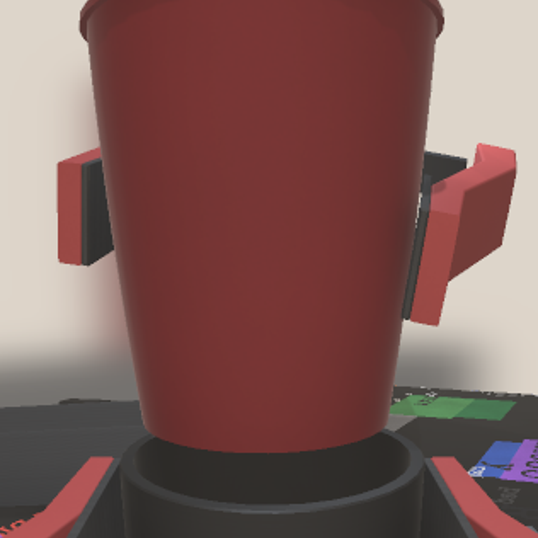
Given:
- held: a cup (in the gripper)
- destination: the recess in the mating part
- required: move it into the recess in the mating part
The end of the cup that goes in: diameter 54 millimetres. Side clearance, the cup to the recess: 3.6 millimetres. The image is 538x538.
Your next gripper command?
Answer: It's lined up and straight, so slide it straight in.
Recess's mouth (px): [272, 451]
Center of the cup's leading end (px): [265, 415]
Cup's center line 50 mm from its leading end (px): [263, 185]
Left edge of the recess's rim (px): [135, 452]
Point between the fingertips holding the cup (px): [240, 236]

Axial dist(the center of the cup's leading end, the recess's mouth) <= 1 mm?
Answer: No
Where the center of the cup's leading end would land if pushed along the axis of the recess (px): [266, 448]
